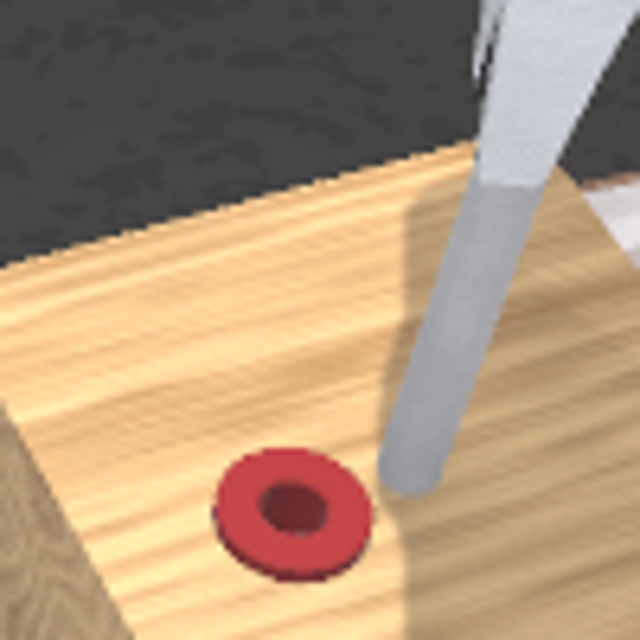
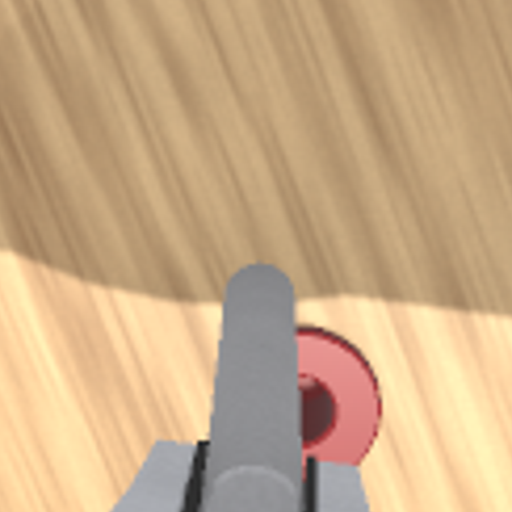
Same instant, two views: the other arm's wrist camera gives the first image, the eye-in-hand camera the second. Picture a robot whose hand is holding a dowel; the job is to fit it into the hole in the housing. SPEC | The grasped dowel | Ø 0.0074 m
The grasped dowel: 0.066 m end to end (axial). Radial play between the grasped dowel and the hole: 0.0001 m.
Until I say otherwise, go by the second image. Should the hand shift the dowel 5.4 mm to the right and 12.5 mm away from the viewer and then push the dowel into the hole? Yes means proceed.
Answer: Yes. It's already straight, so go ahead.

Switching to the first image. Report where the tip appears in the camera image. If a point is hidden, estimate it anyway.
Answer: x=407, y=472

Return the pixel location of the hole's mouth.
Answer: x=295, y=505

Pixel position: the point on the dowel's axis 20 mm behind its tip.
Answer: x=446, y=358

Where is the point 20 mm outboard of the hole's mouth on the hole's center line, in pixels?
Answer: x=324, y=387

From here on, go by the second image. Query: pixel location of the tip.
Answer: x=259, y=296

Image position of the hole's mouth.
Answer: x=298, y=411

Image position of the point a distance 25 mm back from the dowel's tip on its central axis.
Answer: x=257, y=360

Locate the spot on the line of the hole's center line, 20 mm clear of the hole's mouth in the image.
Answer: x=293, y=476

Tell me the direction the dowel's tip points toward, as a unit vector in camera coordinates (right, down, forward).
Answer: [0.03, -0.25, 0.97]

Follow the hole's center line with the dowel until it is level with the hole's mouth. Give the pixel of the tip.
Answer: x=260, y=293

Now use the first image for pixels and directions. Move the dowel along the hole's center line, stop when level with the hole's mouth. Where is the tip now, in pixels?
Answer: x=405, y=479

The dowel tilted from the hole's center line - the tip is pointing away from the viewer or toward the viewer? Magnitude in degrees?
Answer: 1 degree away
